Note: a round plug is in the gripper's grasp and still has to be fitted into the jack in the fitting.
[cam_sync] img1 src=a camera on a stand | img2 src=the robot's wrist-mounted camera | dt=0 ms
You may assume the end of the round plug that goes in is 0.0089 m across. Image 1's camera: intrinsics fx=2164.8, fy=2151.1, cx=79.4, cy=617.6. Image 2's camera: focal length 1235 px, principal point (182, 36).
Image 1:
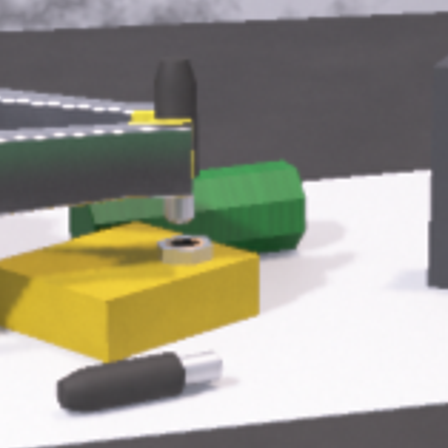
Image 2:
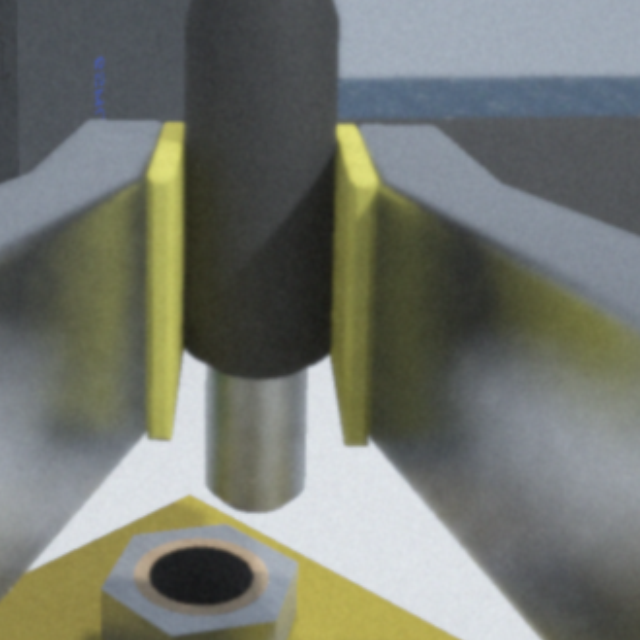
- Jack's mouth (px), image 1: (184, 243)
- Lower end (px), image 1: (179, 220)
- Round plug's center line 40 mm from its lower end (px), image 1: (175, 89)
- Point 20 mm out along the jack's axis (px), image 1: (183, 179)
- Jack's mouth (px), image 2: (201, 575)
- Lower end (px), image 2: (254, 495)
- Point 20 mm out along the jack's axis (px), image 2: (203, 362)
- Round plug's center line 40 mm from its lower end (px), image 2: (261, 44)
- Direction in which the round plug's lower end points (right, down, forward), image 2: [-0.01, 0.99, 0.15]
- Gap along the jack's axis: 8 mm
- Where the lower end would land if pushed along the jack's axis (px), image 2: (253, 584)
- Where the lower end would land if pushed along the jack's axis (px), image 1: (179, 247)
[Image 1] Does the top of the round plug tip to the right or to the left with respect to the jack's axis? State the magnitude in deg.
Left, 1 degree
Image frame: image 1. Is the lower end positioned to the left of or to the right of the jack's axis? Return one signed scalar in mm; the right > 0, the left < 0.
-1
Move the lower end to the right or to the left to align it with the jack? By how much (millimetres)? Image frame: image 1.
Right, 1 mm
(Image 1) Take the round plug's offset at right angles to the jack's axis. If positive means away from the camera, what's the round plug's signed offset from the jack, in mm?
-5 mm
